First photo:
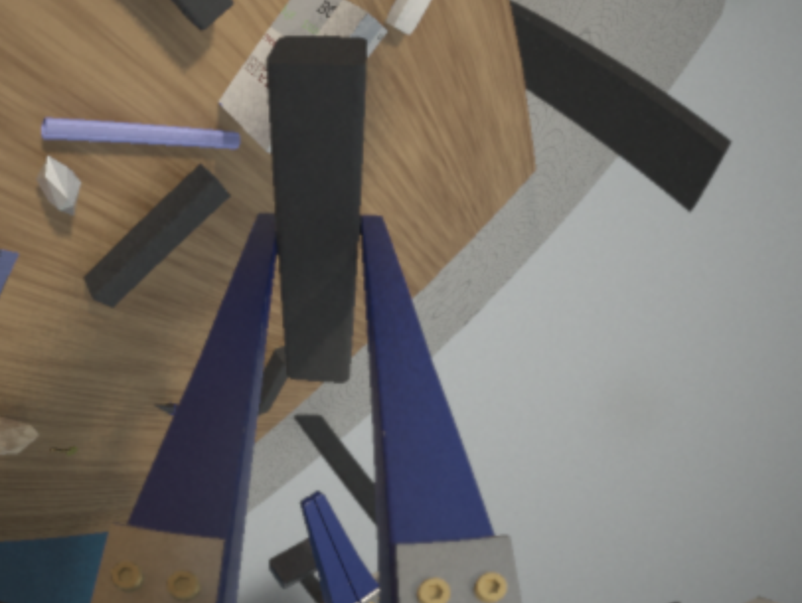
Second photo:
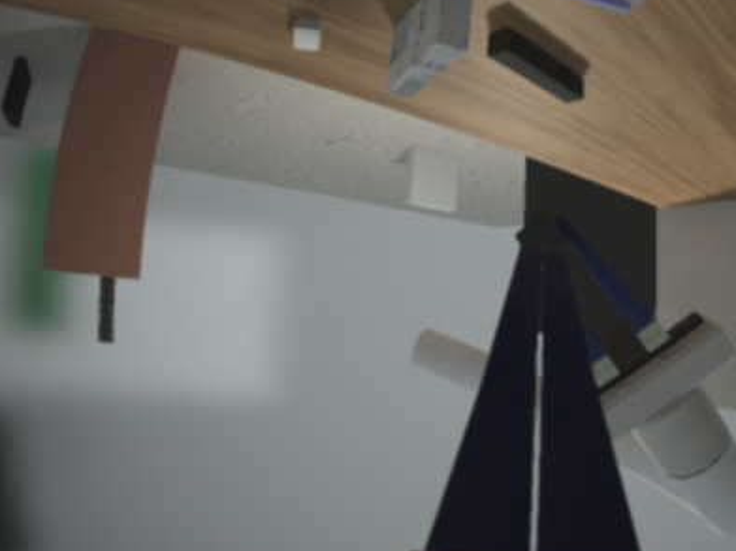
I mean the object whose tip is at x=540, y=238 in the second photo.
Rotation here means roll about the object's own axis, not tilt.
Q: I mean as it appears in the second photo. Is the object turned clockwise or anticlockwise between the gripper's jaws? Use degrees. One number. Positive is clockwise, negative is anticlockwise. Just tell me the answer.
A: -5
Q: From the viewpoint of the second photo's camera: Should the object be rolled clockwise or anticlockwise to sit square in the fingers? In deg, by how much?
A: 5 degrees clockwise
